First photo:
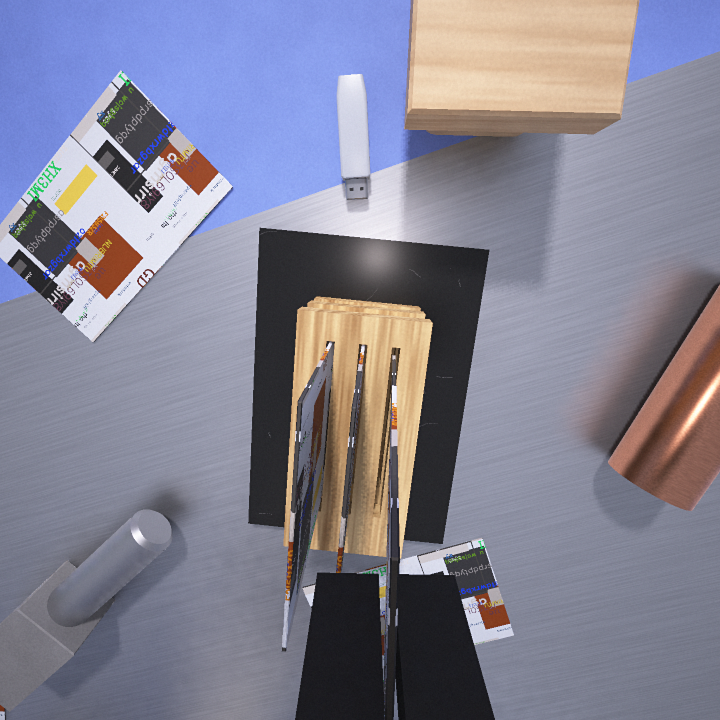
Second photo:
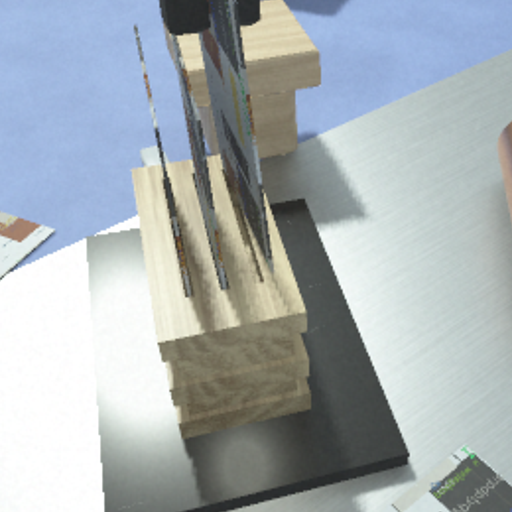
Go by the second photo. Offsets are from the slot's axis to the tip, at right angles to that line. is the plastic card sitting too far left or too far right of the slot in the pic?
too far right

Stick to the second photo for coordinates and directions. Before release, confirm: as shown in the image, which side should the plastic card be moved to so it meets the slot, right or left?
Left

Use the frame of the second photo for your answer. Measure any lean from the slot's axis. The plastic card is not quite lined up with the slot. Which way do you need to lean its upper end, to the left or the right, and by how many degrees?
To the right, 2°

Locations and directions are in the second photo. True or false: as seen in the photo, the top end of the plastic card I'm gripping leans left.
True

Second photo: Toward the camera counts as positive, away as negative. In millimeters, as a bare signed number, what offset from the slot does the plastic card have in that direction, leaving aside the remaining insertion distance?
0.6

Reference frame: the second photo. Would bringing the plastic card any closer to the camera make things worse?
Yes

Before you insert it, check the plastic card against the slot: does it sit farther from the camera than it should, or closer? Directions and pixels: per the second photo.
Closer

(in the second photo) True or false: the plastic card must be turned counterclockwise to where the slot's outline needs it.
False

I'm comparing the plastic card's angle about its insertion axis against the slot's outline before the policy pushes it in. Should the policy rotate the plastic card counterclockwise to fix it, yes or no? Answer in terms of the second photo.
No.
